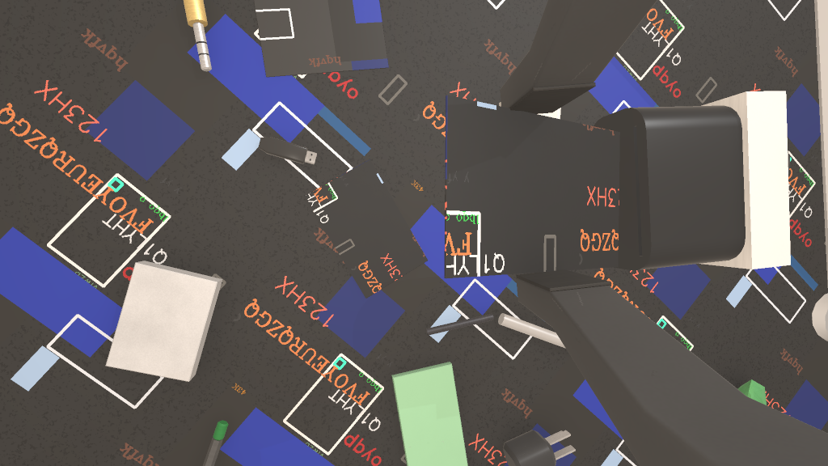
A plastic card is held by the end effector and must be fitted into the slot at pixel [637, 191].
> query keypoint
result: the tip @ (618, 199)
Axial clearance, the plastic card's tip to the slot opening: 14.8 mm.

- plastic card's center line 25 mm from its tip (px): (578, 196)
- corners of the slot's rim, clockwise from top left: (633, 127), (636, 126), (642, 254), (639, 254)
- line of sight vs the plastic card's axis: 32.6°
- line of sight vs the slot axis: 50.9°
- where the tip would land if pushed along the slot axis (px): (650, 197)
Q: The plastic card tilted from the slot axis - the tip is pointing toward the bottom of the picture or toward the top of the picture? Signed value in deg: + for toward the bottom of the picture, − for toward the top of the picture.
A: 5.0
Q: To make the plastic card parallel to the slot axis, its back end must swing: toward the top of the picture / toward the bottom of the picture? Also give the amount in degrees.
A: down, 5.0°
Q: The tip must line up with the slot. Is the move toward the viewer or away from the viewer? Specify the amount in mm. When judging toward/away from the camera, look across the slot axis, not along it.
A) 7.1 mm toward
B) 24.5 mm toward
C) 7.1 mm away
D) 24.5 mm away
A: C
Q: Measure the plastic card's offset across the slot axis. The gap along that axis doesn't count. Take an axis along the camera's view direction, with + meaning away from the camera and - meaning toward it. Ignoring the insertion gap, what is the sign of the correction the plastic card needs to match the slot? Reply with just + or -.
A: +
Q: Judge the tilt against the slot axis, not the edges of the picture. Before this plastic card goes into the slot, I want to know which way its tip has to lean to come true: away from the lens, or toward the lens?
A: Toward the lens
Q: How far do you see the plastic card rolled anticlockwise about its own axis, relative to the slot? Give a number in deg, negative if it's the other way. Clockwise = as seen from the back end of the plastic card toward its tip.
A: 0.0
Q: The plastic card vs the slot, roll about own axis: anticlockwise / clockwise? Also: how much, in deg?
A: 0.0°
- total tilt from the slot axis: 21.2°
